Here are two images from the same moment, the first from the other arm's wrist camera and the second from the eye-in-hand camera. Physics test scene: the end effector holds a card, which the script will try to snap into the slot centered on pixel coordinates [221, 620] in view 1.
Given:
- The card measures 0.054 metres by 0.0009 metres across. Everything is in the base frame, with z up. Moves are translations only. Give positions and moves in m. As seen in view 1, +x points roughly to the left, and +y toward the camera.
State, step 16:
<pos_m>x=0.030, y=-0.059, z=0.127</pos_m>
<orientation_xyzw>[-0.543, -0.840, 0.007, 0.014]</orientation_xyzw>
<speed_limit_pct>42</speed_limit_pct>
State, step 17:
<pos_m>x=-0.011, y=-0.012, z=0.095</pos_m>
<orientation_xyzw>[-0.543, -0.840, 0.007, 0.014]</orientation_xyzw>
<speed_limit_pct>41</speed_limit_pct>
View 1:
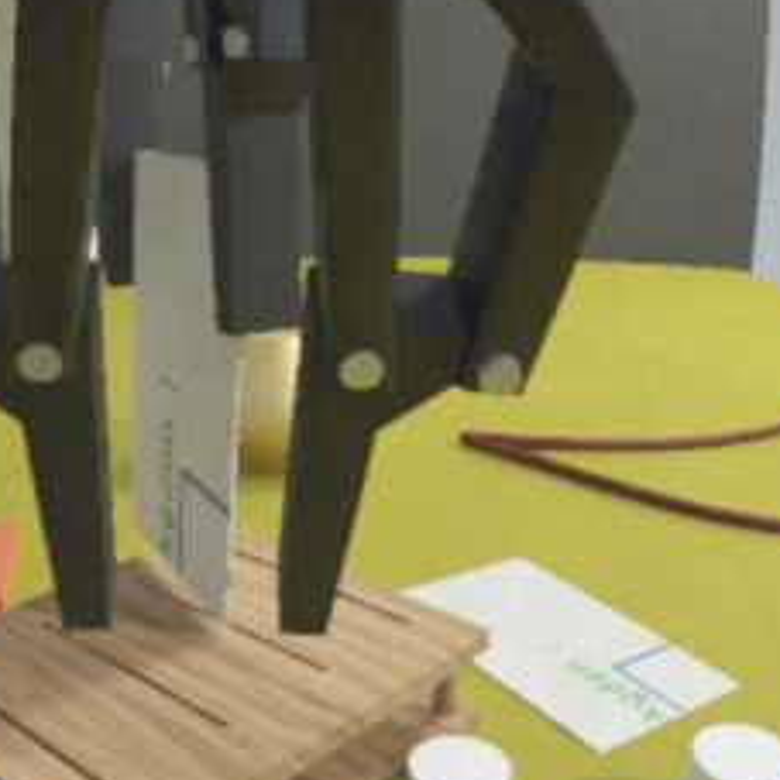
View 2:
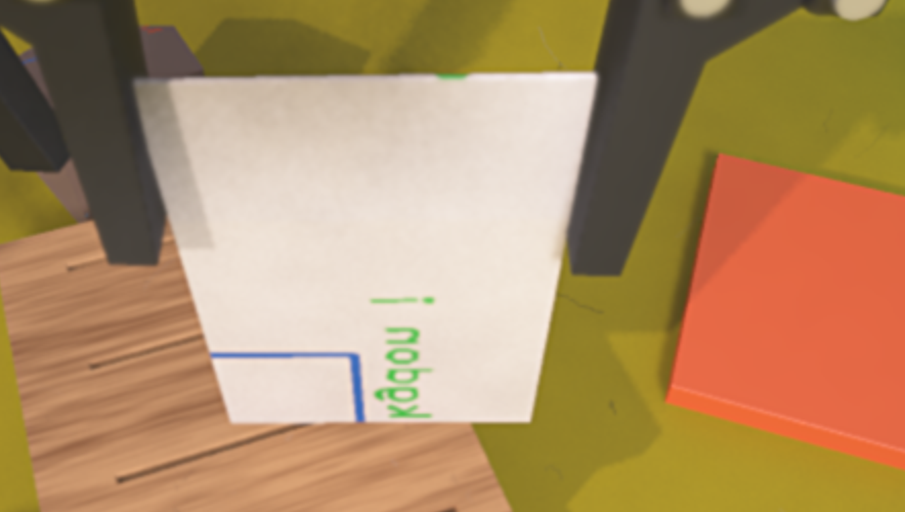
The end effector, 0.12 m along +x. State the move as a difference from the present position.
x=0.120, y=0.000, z=0.000
